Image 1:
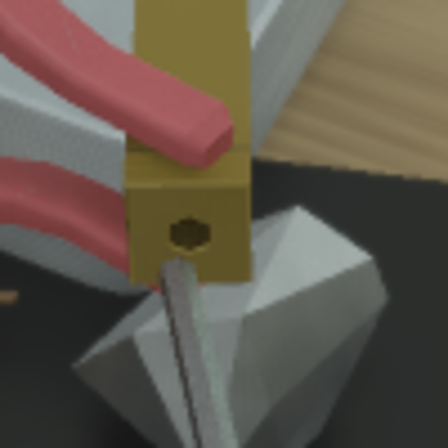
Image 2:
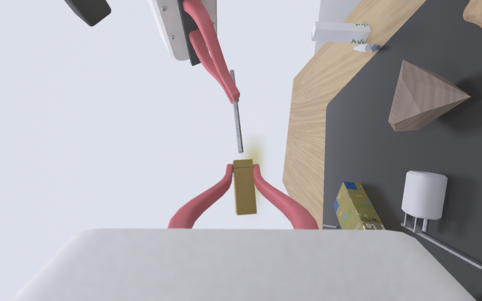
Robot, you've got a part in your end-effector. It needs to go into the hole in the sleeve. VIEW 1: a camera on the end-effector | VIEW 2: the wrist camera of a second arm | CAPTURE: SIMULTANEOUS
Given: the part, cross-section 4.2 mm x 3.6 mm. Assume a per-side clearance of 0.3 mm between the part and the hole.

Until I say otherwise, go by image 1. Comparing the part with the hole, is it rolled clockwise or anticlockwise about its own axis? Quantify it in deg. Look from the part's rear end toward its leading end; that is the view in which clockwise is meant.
Can't tell exactly from this view: probably between 27° clockwise and 9° anticlockwise. A closer look or another angle would help.
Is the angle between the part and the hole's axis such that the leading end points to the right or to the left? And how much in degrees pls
left, 10°
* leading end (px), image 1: [175, 270]
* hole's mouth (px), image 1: [188, 236]
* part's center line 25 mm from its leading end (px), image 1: [212, 426]
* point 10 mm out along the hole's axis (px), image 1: [187, 294]
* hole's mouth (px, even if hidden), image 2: [242, 160]
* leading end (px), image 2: [240, 152]
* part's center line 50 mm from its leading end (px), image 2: [235, 100]
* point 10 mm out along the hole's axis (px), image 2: [241, 148]
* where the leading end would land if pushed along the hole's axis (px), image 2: [241, 160]
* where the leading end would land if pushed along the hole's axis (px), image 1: [177, 232]
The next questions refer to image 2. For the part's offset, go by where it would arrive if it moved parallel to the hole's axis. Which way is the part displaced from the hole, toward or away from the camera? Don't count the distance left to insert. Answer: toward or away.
toward
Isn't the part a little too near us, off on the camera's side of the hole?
Yes
